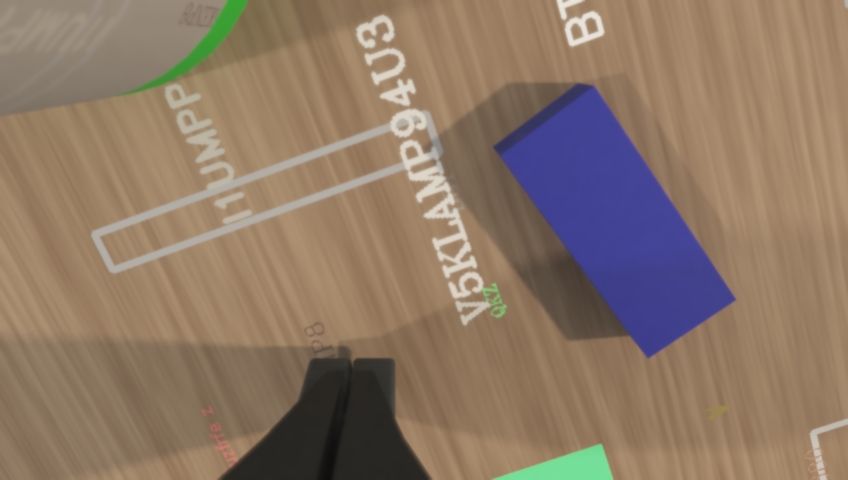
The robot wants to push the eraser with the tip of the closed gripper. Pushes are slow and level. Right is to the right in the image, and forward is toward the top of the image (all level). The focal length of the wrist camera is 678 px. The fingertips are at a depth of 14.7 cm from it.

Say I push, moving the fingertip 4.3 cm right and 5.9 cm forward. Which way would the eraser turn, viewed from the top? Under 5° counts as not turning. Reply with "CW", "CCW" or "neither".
CW
